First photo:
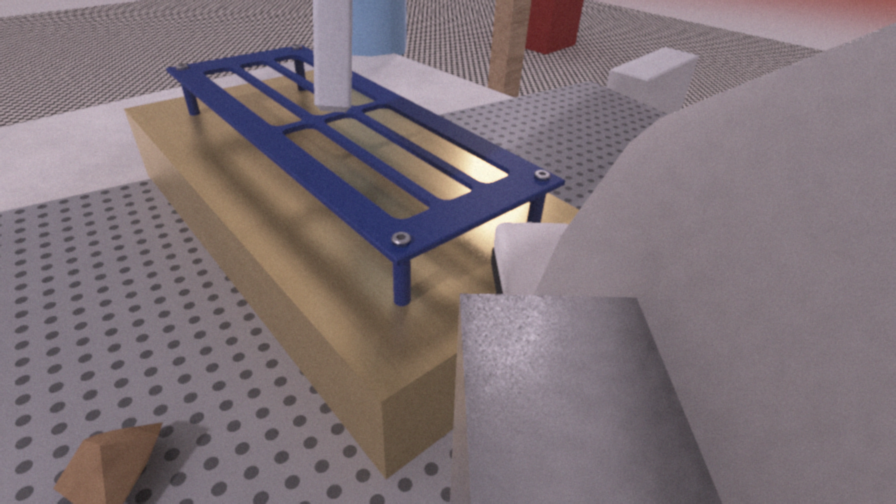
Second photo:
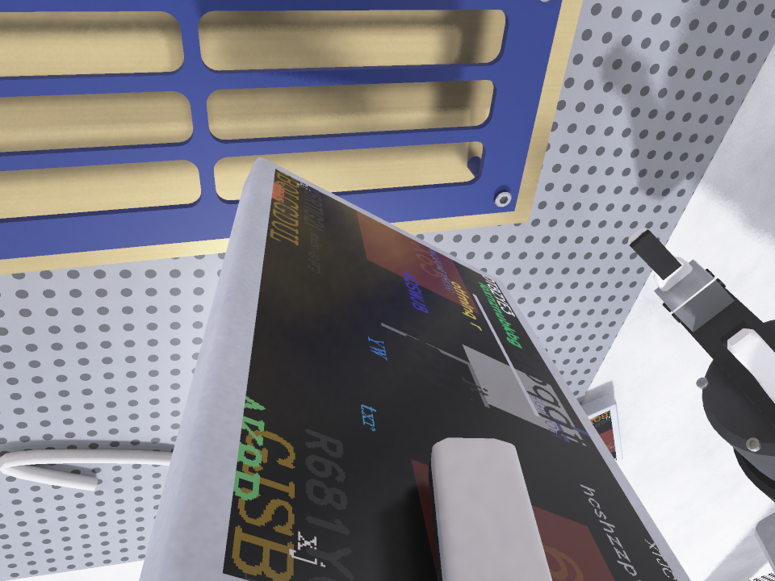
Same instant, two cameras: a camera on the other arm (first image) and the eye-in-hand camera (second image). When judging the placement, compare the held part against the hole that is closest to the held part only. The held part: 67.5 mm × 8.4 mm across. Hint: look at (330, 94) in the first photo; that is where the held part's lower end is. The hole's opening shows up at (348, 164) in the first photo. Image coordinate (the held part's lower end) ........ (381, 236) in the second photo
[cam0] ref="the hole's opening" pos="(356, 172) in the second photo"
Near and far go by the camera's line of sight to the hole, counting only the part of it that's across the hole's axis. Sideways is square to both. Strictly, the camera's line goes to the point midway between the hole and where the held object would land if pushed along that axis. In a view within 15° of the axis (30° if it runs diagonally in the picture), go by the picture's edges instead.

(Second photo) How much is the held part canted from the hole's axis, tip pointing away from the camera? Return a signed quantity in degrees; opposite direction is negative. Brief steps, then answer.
If it were straight, the held part would be seen about 38° from end-on
It's seen about 23° from end-on
Its back end leans 38 - 23 = 15° toward the camera, so its tip points away from the camera
=> +15

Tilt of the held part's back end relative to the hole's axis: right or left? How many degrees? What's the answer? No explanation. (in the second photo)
4° left

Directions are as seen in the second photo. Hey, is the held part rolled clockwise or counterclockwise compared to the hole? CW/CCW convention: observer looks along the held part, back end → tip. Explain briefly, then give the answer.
Across its tip, its midline runs from (375, 245) to (387, 226)
Matched to the hole, that would run from (380, 247) to (381, 224)
So it's rolled about 29° clockwise
=> Clockwise

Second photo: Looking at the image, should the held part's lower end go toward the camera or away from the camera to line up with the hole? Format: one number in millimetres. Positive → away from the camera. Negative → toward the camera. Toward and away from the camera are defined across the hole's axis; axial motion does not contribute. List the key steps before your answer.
The second photo: tip at (381, 236), hole at (356, 172)
The first photo: tip at (330, 94), hole at (348, 164)
Let g be the gap along the axis, d the offset away from the second photo's camera, and s the offset to the right in the second photo
s ≈ -1.6 mm
In the second photo it looks 15.9 mm out along the axis: 0.52 g + 0.85 d + 0.01 s = 15.9
In the first photo it looks 20.3 mm out along the axis: 0.88 g - 0.39 d - 0.27 s = 20.3
Solving: g = 24.3 mm, d = 3.9 mm
=> -3.9

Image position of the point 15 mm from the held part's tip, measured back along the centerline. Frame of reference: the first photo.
(330, 39)

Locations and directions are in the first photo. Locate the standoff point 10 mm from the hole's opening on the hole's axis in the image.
(346, 136)

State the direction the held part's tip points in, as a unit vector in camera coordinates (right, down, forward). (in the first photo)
[-0.09, 0.92, 0.39]

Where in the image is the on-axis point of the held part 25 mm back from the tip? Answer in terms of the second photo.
(394, 282)

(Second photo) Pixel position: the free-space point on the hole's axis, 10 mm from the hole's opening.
(366, 191)

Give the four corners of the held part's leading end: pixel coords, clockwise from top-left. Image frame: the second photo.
(261, 161), (496, 282), (483, 300), (250, 183)

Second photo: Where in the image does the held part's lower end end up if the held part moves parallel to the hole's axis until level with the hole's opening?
(357, 186)

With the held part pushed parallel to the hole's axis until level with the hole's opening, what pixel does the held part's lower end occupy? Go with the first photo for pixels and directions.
(338, 168)
